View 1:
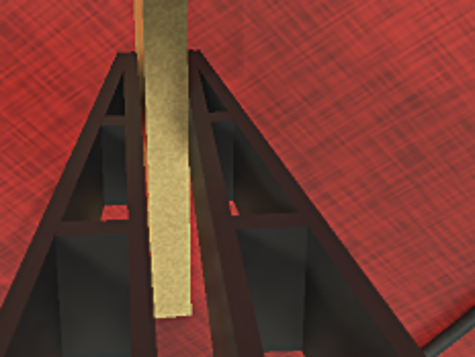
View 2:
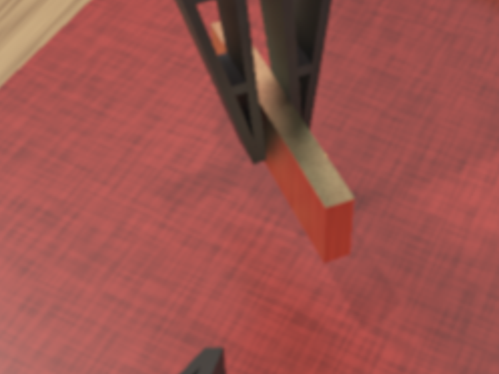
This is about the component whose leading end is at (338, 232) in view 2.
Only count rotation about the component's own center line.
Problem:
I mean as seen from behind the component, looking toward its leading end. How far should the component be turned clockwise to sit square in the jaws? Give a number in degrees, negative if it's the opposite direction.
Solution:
3
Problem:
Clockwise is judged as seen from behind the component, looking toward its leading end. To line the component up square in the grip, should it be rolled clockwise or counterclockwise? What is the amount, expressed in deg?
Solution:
Clockwise, 3 degrees
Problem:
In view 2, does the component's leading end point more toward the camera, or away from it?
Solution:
Toward
